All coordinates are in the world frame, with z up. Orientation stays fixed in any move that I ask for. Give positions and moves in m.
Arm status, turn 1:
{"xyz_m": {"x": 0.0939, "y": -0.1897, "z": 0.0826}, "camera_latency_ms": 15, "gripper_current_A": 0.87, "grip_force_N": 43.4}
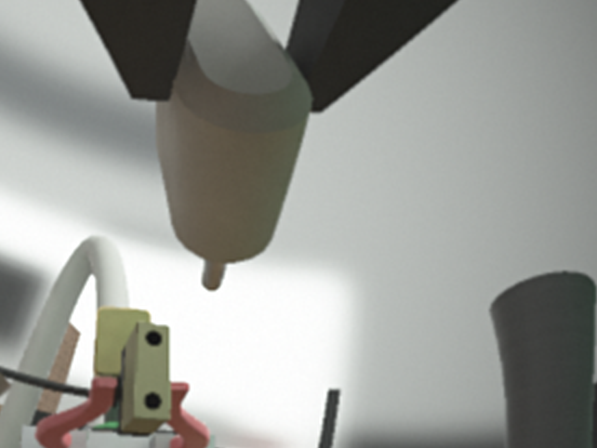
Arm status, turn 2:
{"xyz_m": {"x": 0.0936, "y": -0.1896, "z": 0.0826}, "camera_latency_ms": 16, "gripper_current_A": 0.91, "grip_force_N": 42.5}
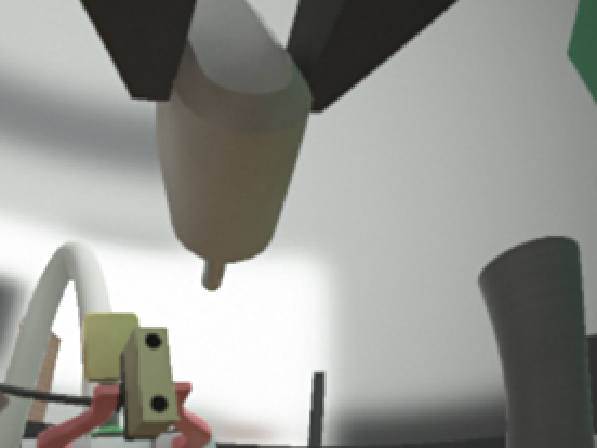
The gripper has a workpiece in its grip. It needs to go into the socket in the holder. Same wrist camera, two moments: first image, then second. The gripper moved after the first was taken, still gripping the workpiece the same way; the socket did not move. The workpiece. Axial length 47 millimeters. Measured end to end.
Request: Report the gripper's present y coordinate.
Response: -0.1896 m

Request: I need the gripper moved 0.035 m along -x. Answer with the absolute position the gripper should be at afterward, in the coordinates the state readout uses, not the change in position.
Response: {"x": 0.0586, "y": -0.1896, "z": 0.0826}

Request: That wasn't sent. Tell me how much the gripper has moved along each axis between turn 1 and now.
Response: {"x": -0.0003, "y": 0.0001, "z": 0.0000}
